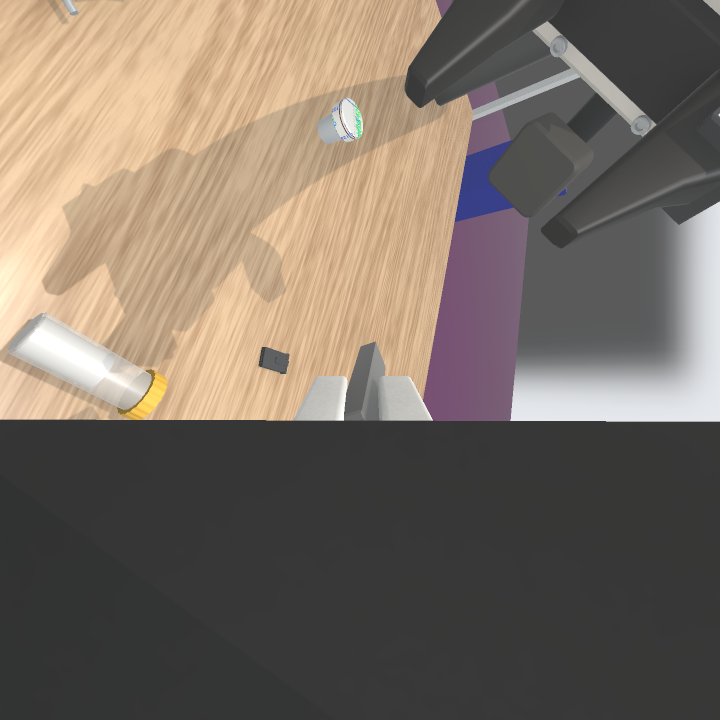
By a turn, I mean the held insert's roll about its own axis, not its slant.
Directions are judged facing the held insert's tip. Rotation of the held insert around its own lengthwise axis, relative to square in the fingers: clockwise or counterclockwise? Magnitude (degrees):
Clockwise, 21°
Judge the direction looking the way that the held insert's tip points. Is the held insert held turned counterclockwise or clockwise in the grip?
Counterclockwise
